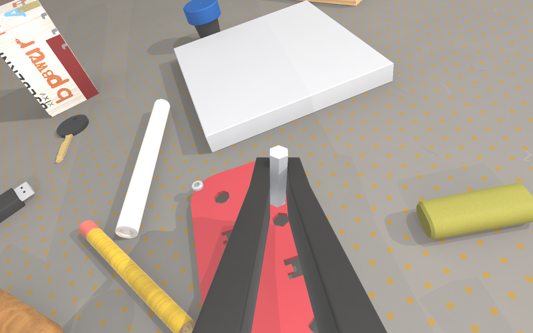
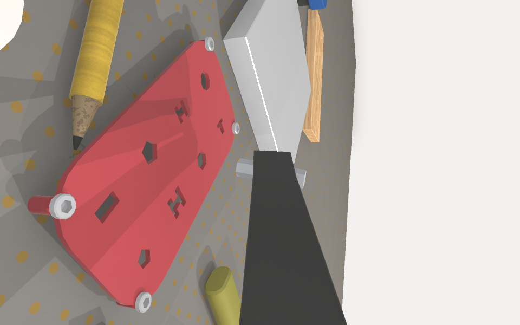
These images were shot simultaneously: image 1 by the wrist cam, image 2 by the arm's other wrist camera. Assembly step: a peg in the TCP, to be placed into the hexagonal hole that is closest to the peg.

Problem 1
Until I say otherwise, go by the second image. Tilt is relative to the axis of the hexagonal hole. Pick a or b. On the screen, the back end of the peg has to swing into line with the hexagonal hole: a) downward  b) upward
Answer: b
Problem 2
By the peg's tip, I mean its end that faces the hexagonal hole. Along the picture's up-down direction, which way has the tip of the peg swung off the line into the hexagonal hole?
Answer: Upward
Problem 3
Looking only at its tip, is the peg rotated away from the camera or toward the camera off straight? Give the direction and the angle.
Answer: Toward the camera, 7°
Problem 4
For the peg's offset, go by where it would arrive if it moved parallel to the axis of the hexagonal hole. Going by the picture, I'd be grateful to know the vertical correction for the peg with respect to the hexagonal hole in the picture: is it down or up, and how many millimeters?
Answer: Up, 3.0 mm
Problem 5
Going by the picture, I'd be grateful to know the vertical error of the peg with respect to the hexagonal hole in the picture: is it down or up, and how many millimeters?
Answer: Down, 3.0 mm
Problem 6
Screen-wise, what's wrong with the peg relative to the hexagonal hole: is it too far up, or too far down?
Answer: It's too far down on the screen.
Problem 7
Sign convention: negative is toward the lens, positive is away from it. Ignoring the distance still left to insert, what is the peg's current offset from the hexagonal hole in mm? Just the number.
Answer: -1.9
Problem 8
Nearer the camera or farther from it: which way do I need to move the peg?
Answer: Farther from it.
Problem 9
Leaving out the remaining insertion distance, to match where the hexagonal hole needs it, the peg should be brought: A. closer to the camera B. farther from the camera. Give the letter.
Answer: B
